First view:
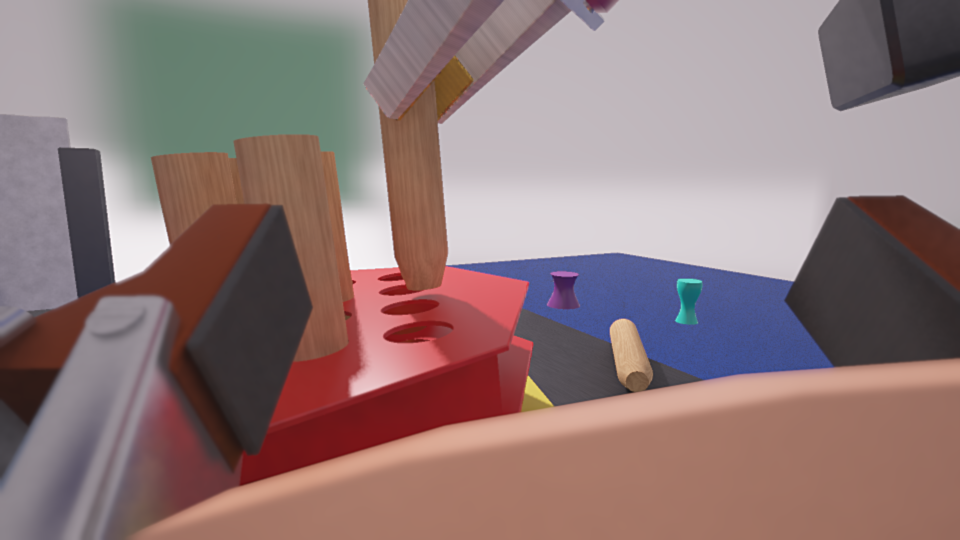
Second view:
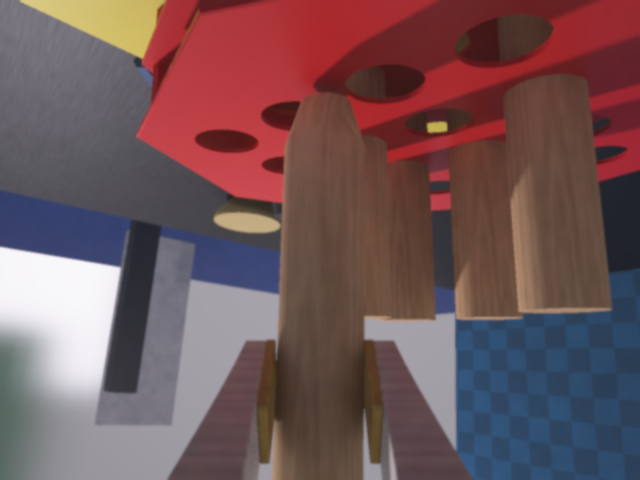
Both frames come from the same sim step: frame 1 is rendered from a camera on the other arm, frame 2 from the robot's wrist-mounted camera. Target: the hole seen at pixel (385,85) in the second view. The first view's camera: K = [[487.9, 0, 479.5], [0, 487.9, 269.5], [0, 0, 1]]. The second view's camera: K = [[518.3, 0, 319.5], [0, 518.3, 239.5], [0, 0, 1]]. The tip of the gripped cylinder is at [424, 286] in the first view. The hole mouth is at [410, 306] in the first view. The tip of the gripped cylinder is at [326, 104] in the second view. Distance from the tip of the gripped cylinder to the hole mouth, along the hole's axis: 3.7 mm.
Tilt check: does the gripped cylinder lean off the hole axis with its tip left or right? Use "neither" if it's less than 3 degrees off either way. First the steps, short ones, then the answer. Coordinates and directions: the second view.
Tip at [326, 104]
50 mm back along its center line: [321, 291]
If it were straight, that would be at [326, 291]
The difference has a component of 4.4 px left
At about 4.02 px/mm, that's 4.4 / 4.02 = 1.1 mm
Its back end leans asin(1.1 / 50) = 1° that way, so its tip points right
=> neither
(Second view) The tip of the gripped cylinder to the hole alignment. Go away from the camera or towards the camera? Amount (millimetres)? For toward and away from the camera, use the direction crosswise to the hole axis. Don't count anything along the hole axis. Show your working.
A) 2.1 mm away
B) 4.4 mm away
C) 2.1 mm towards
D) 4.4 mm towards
The second view: tip at [326, 104], hole at [385, 85]
The first view: tip at [424, 286], hole at [410, 306]
Let g be the gap along the axis, d the offset away from the second view's camera, and s the offset to the right in the second view
s ≈ -15.7 mm
In the second view it looks 3.8 mm out along the axis: 0.89 g + 0.46 d + 0.03 s = 3.8
In the first view it looks 6.5 mm across the axis (right is positive): -0.85 d - 0.53 s = 6.5
Solving: g = 3.7 mm, d = 2.1 mm
=> C
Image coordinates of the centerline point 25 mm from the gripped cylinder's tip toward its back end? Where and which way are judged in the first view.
[418, 222]
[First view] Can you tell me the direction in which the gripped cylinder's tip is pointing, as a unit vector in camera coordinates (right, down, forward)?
[0.07, 0.98, 0.17]
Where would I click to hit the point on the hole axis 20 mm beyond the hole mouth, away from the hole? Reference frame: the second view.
[387, 158]
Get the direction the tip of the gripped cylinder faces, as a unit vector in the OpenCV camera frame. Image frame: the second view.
[0.02, -0.98, 0.20]
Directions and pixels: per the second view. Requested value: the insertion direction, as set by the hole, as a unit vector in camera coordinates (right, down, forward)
[0.00, -0.98, 0.19]
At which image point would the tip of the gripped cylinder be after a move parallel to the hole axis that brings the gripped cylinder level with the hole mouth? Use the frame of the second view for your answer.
[326, 91]
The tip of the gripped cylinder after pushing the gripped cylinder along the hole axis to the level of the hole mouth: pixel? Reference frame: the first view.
[425, 295]
